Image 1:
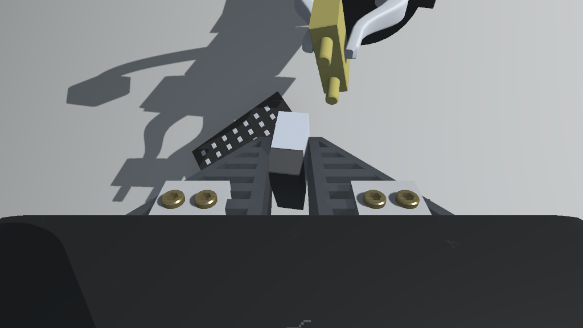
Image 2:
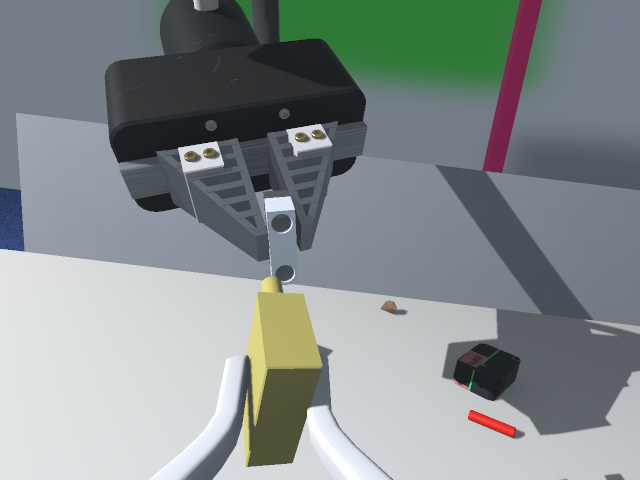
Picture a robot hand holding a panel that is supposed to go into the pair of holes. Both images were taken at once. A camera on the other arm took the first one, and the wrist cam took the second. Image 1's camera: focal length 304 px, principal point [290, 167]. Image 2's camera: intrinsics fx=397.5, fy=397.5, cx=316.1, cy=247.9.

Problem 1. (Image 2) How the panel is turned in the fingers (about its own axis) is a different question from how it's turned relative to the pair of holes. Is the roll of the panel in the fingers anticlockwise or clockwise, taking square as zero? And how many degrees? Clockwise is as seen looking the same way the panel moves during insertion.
clockwise, 12 degrees

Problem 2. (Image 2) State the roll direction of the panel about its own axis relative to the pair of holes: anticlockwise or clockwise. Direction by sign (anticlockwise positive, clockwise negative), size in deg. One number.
-12

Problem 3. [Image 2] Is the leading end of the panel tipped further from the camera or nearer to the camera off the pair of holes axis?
nearer

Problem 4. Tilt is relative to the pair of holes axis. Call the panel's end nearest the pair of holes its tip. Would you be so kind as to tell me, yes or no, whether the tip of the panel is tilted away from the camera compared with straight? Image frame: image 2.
No

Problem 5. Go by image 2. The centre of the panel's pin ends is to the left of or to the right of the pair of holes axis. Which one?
left

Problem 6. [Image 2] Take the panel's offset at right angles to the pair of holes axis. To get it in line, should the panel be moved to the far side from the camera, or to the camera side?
To the camera side, 3.5 mm.

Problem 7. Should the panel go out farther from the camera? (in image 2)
No
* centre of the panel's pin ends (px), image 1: [327, 82]
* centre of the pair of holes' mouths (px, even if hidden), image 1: [296, 137]
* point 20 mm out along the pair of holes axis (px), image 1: [303, 98]
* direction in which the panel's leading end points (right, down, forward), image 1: [-0.14, 0.83, -0.54]
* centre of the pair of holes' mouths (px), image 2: [283, 249]
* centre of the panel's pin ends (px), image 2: [266, 310]
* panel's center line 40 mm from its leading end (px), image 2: [280, 420]
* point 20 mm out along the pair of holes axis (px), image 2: [289, 275]
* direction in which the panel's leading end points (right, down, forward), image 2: [-0.19, -0.54, 0.82]
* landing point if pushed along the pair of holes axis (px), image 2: [260, 261]
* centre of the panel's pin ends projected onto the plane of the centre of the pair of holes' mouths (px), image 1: [319, 145]
